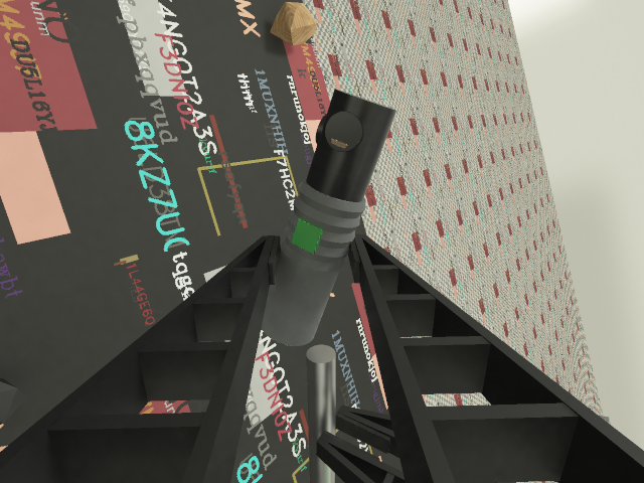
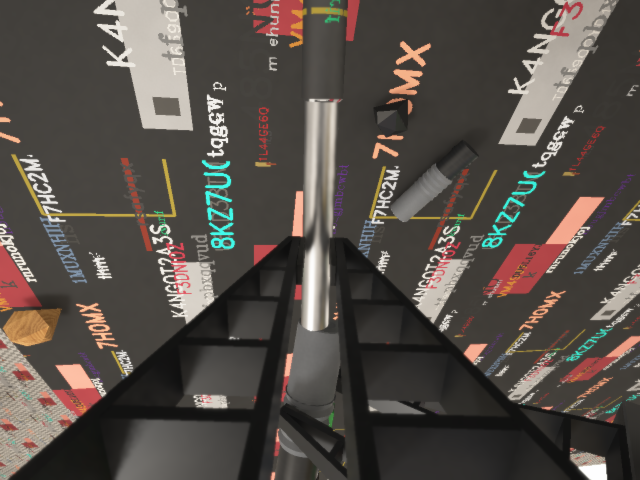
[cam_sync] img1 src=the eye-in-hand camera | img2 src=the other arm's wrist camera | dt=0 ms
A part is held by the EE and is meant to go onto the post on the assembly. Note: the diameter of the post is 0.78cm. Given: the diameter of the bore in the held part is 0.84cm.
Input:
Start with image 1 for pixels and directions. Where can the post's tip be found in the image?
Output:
(321, 353)
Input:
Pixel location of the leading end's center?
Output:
(287, 327)
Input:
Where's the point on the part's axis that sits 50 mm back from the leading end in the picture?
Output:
(350, 145)
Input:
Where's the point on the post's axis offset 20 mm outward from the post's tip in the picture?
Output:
(320, 286)
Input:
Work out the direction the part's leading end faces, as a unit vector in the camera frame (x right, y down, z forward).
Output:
[-0.31, 0.88, 0.36]
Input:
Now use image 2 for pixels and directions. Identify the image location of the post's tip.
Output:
(314, 322)
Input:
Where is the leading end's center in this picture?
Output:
(322, 323)
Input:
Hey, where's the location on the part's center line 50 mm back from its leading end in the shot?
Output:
(296, 471)
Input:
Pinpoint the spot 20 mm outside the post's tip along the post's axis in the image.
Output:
(312, 377)
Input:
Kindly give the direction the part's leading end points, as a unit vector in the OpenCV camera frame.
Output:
[0.17, -0.98, -0.10]
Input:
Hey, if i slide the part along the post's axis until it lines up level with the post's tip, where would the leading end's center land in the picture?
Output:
(323, 305)
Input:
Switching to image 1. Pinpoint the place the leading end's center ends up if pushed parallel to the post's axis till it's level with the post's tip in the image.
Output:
(288, 348)
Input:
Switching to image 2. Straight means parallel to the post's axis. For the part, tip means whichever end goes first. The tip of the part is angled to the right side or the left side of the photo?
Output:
It is angled to the right side.
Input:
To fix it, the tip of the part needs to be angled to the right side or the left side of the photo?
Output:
It needs to be angled to the left side.
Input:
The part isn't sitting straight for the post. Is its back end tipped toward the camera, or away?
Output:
Toward
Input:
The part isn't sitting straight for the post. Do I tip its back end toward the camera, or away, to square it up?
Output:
Away
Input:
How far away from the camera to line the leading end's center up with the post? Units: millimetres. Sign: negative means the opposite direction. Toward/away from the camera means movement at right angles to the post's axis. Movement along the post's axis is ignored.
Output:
-9.0
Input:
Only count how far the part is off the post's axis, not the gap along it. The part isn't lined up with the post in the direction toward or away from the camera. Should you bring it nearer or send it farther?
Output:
Nearer
